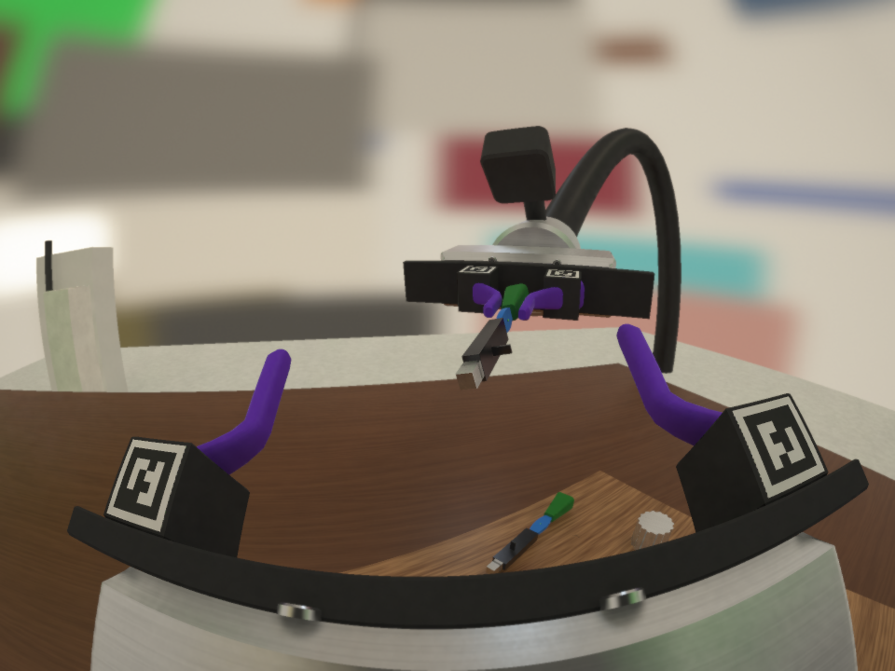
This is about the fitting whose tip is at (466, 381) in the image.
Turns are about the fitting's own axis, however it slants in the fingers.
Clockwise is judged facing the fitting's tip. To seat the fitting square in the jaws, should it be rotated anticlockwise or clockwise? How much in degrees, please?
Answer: 14° clockwise
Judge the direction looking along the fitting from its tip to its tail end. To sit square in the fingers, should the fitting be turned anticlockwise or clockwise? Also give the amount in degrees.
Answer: 14° clockwise
